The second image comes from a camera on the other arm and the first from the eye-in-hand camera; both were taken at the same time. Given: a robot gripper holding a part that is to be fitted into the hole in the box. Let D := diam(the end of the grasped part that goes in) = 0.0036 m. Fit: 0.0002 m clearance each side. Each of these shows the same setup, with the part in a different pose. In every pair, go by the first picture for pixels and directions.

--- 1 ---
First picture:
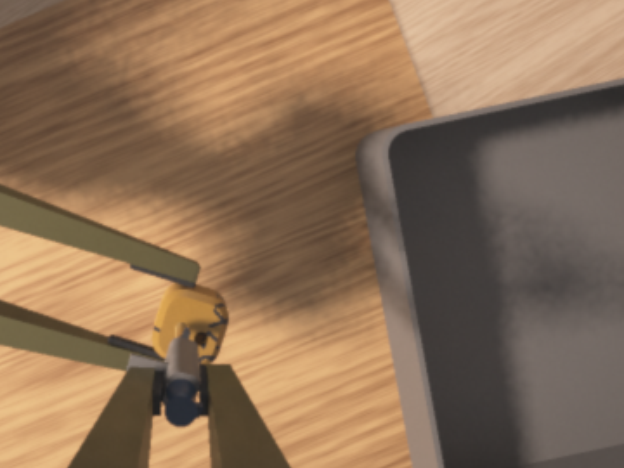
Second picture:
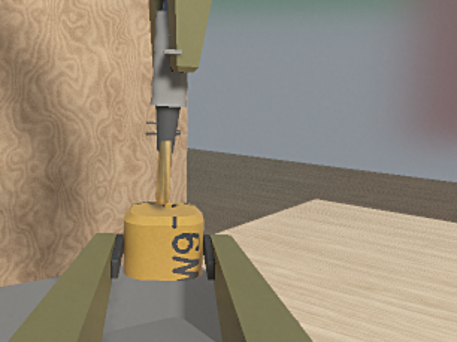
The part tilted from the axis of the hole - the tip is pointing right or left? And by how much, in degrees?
0°
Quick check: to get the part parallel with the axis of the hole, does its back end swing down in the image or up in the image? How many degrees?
3° up
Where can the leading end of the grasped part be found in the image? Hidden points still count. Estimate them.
(181, 327)
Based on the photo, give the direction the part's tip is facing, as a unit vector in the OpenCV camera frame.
[-0.03, -0.17, 0.99]

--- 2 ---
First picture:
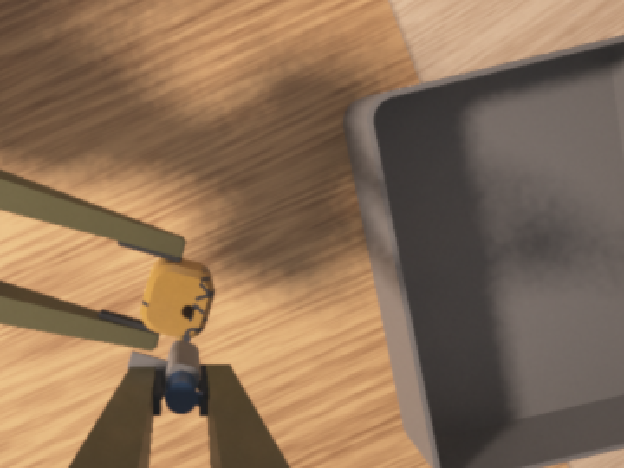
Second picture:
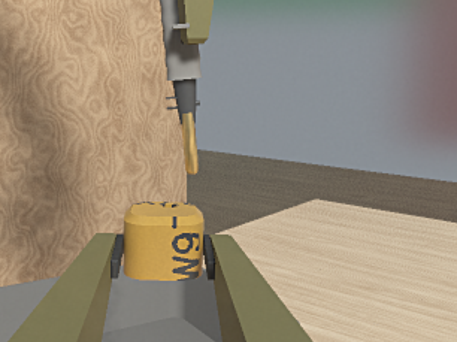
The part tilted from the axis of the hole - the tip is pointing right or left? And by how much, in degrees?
0°
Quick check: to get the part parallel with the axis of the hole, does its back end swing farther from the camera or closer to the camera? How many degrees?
6° farther
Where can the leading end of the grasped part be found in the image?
(182, 340)
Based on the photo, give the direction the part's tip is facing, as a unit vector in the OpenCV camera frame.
[-0.03, -0.06, 1.00]

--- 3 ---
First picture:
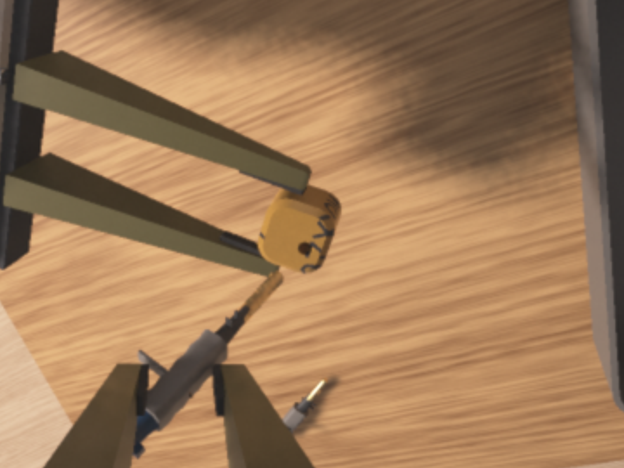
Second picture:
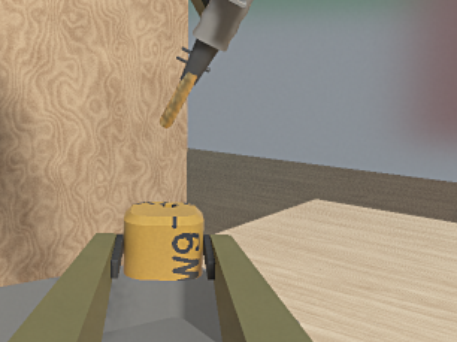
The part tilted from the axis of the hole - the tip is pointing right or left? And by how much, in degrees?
15° right
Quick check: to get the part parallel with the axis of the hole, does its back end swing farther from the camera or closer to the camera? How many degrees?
28° closer
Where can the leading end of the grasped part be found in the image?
(279, 275)
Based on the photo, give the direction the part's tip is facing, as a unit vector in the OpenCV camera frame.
[0.63, -0.61, 0.47]
